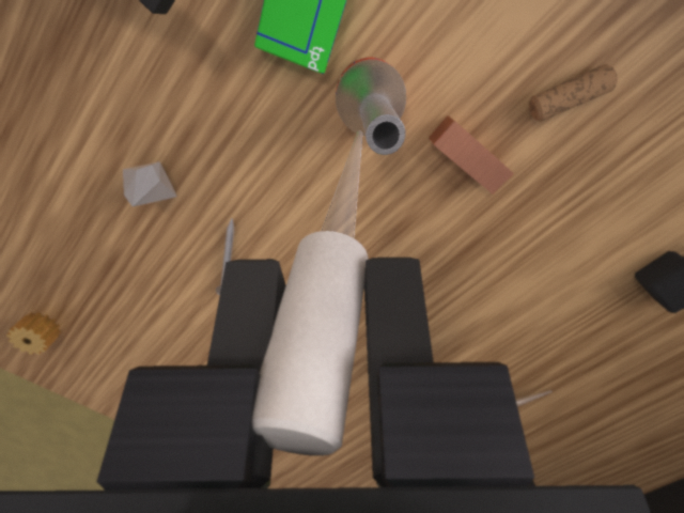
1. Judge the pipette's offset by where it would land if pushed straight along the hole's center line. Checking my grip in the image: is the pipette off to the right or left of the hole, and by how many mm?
Left, 11 mm
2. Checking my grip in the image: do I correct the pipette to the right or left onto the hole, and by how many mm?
Right, 11 mm
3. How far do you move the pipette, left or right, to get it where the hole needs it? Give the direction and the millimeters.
11 mm right
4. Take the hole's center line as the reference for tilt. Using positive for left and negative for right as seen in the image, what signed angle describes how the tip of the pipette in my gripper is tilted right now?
-9°
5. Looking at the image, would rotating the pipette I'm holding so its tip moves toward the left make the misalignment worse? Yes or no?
No
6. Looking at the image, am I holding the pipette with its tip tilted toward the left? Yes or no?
No
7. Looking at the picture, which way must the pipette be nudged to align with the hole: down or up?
Down
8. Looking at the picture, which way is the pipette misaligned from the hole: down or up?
Up
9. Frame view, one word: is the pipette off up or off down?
up
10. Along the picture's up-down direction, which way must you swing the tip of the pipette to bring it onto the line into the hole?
Downward
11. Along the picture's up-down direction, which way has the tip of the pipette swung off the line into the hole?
Upward
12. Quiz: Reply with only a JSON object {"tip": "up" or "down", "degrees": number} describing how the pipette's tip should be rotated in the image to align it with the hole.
{"tip": "down", "degrees": 18}
